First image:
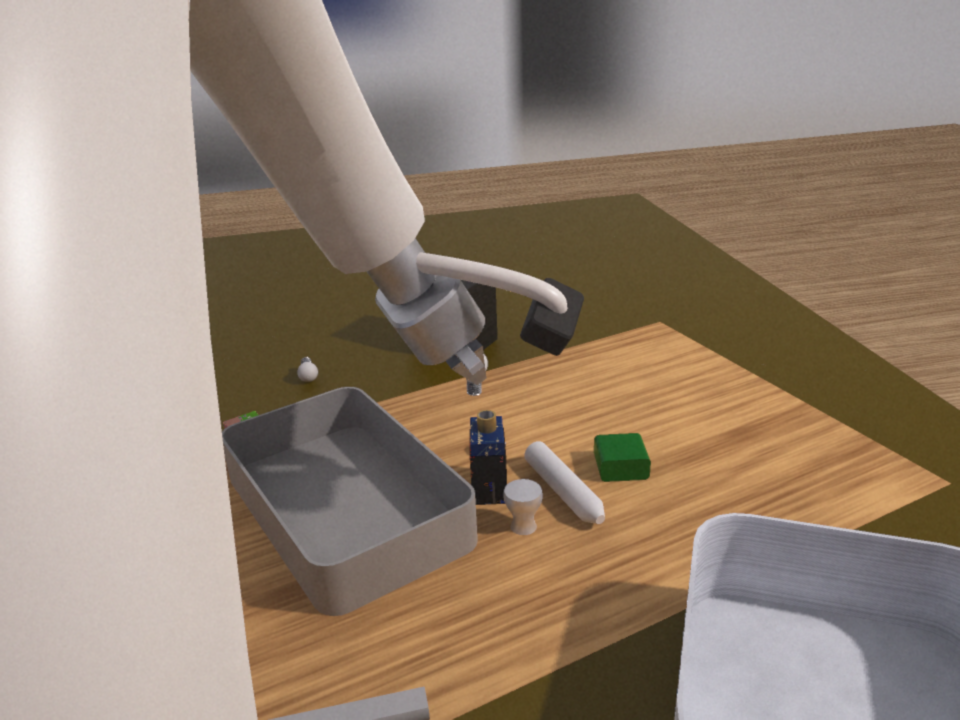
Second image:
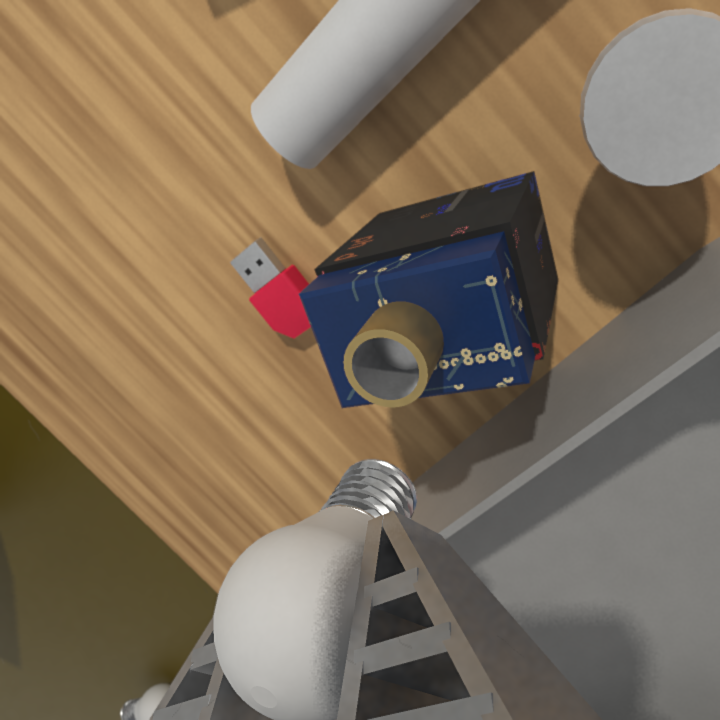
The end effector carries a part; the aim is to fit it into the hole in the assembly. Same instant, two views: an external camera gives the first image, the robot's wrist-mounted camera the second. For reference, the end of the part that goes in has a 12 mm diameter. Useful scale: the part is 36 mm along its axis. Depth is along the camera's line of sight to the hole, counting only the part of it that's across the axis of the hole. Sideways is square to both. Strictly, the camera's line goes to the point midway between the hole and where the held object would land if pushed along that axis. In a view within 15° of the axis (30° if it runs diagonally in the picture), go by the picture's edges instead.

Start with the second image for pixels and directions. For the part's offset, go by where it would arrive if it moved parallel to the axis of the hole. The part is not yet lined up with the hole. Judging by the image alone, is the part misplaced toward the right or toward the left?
Toward the right
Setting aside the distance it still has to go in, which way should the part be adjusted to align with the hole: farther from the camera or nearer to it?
Nearer
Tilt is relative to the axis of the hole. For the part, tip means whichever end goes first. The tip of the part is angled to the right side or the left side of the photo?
It is angled to the right side.
